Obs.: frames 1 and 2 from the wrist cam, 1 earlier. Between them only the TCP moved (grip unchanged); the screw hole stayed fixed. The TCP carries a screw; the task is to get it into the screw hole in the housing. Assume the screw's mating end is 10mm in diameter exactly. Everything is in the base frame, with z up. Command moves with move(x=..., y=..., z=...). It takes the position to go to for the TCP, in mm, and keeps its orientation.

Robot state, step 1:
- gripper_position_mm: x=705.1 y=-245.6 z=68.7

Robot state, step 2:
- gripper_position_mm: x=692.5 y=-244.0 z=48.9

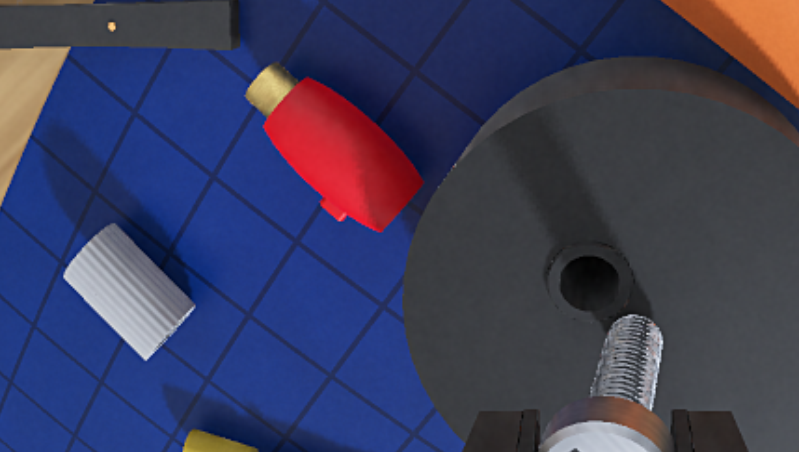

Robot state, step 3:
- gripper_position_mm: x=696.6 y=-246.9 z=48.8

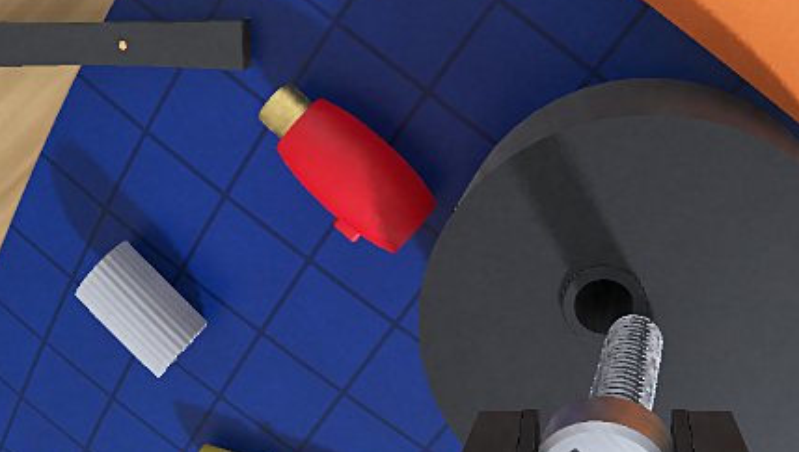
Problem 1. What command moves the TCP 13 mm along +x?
move(x=709.6, y=-246.9, z=48.8)

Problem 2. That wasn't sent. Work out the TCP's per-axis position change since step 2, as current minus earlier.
x=4.1 y=-2.9 z=-0.1
